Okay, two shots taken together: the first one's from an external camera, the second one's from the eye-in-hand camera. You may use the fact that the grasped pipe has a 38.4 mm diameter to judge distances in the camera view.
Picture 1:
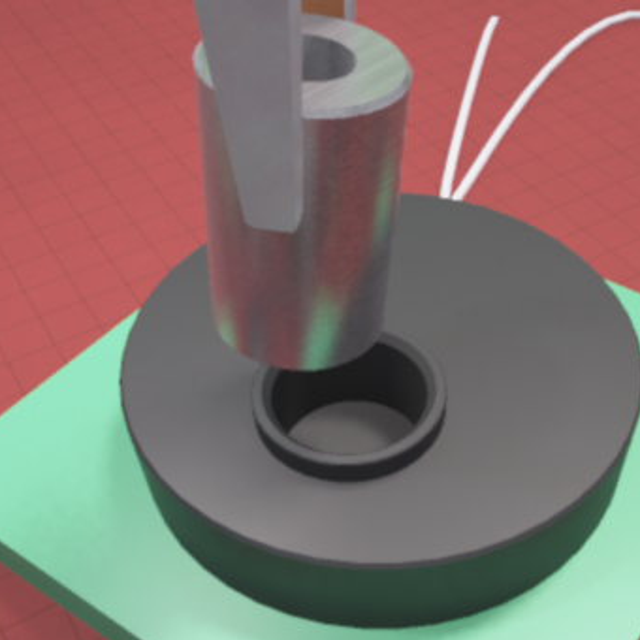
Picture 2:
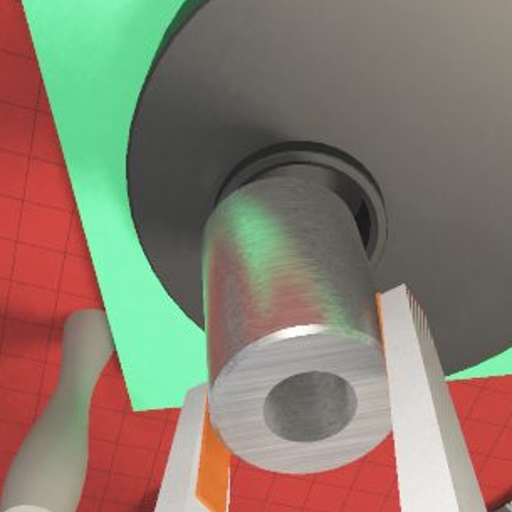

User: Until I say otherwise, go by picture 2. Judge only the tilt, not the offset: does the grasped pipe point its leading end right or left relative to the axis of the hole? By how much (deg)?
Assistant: Left, 6 degrees

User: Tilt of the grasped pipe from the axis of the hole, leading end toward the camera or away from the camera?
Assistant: Toward

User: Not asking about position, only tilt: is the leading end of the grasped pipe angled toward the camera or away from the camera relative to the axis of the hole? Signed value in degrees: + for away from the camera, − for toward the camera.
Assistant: -3

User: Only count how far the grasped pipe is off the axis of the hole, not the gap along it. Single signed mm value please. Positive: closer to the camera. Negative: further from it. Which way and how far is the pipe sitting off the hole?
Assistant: 9.0

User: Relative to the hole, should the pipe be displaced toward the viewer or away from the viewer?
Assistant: Away from the viewer

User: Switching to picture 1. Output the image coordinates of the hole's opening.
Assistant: (349, 387)

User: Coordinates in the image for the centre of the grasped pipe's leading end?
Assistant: (299, 311)

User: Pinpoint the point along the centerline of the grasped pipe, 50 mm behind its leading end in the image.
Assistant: (304, 96)

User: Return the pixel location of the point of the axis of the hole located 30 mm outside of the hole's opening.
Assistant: (343, 292)

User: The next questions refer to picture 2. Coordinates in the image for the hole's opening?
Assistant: (300, 232)

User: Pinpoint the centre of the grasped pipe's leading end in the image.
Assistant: (280, 246)

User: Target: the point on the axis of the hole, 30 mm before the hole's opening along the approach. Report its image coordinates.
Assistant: (302, 293)

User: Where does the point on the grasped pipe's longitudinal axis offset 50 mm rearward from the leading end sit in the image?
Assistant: (305, 382)

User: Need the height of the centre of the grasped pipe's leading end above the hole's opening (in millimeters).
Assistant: 22.9 mm

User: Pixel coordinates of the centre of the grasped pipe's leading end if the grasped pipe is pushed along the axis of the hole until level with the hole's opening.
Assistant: (280, 203)

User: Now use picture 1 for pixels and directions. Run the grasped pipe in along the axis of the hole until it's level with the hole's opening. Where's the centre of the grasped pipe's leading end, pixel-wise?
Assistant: (307, 381)
